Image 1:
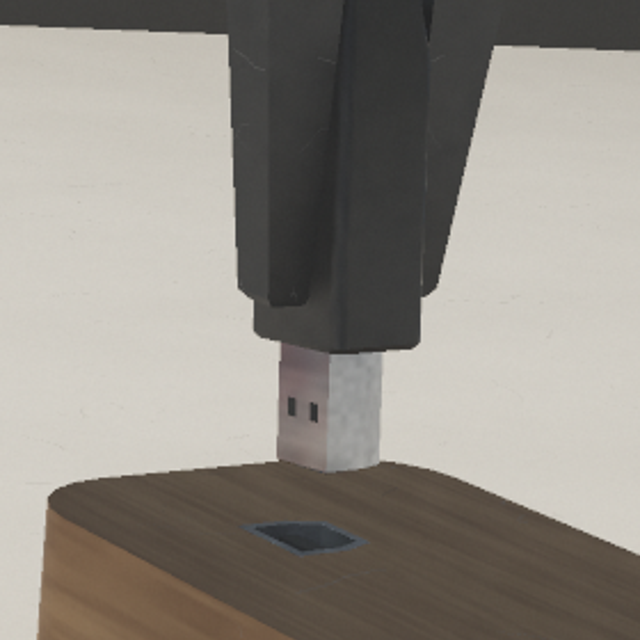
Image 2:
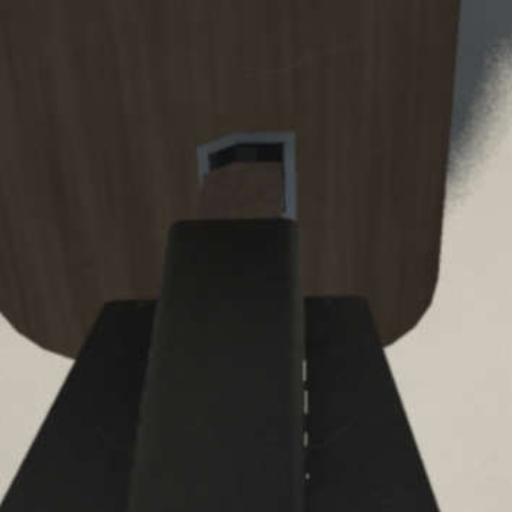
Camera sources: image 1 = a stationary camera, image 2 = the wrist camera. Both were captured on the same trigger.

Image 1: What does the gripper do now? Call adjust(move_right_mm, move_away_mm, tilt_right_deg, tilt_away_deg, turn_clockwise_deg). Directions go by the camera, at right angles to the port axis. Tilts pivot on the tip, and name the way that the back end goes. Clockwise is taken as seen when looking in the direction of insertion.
adjust(-1.6, 2.3, 3, -4, 0)
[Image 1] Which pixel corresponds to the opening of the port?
(307, 536)
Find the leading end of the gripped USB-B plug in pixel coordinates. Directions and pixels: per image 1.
(331, 464)
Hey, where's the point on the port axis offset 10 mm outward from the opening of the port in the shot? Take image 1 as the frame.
(317, 438)
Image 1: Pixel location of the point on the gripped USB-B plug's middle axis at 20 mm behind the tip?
(338, 260)
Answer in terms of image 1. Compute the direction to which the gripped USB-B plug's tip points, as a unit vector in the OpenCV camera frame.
[-0.02, 0.99, 0.15]
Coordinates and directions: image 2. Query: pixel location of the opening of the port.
(247, 178)
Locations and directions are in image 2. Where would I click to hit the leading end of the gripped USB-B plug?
(244, 196)
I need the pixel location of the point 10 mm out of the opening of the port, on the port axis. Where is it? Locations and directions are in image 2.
(243, 232)
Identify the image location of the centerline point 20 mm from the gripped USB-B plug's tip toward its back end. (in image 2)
(235, 351)
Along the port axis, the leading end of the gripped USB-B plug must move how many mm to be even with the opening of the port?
8 mm
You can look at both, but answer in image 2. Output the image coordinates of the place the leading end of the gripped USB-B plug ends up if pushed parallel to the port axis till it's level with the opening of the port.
(247, 154)
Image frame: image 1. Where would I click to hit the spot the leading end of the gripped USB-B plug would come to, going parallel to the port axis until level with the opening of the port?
(323, 544)
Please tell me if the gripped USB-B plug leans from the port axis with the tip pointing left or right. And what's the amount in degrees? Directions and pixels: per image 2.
0.8° left
